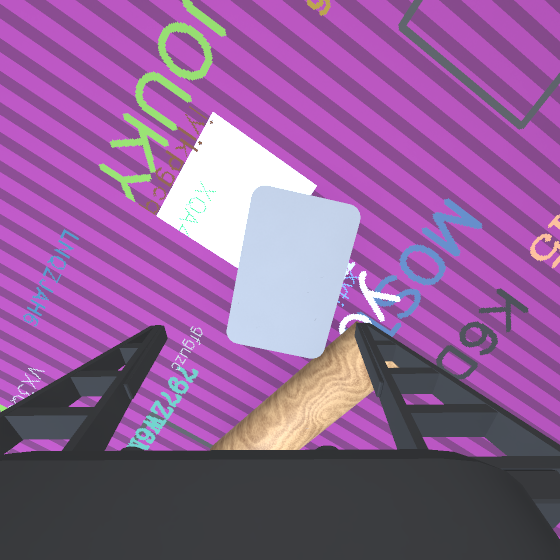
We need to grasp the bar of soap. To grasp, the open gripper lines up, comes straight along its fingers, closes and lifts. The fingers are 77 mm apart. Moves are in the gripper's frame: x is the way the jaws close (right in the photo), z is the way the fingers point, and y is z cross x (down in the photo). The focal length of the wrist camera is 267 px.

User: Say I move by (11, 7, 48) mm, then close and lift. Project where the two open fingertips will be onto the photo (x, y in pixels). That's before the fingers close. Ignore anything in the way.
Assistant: (220, 289) and (353, 287)

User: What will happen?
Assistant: It's held firmly, and lifts cleanly.
